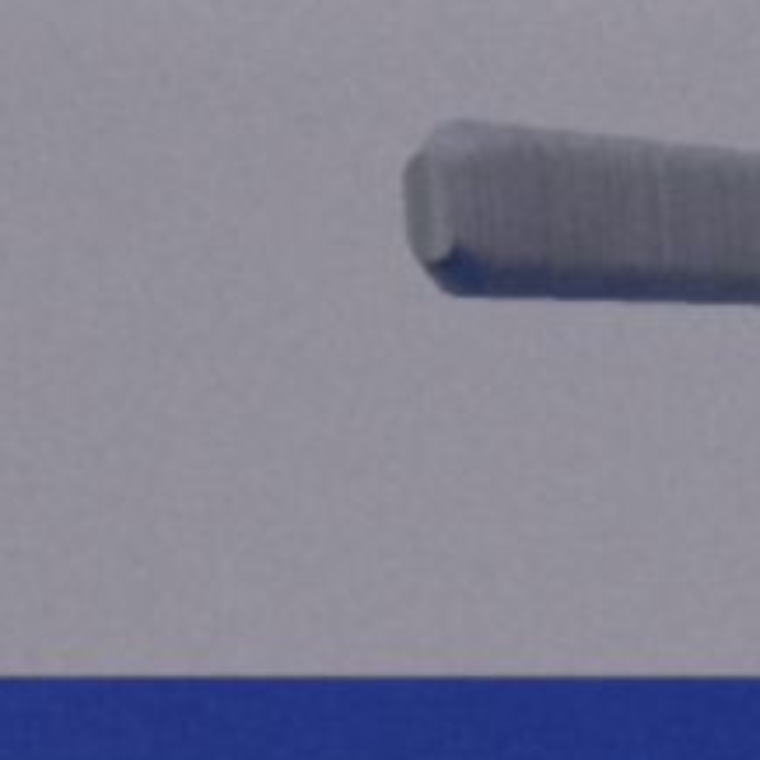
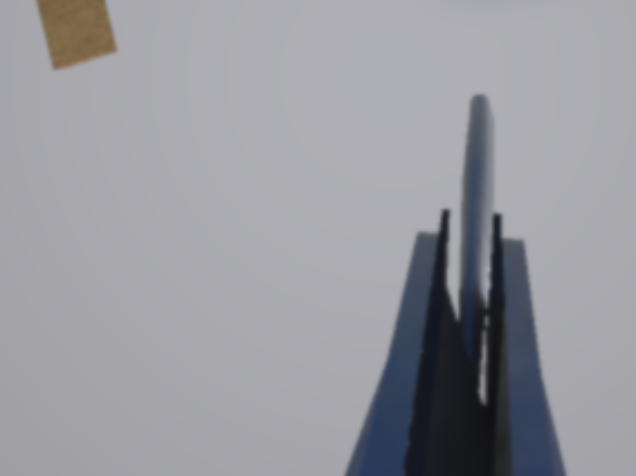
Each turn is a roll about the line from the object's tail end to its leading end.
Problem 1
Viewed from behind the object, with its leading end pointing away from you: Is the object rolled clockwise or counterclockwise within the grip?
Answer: Counterclockwise

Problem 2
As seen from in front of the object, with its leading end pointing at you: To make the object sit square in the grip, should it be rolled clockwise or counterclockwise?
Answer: Counterclockwise

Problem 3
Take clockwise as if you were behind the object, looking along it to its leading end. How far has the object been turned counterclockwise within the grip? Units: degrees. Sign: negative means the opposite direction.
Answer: 18

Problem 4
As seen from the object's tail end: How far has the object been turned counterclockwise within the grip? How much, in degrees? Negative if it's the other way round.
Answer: 18
